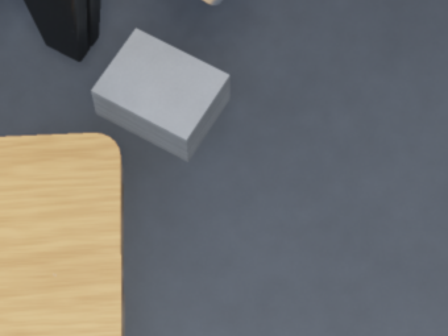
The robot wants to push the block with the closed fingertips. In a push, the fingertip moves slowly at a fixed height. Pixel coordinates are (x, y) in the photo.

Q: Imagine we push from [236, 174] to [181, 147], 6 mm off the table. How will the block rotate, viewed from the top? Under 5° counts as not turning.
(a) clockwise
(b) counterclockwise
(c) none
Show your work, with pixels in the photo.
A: In the photo, it goes mostly left.
The center of mass is at [161, 94]. Projected to the push's height, it's at [162, 99].
The push's line passes below the center of mass.
Pushing left, below the center of mass, turns it clockwise.
Answer: a
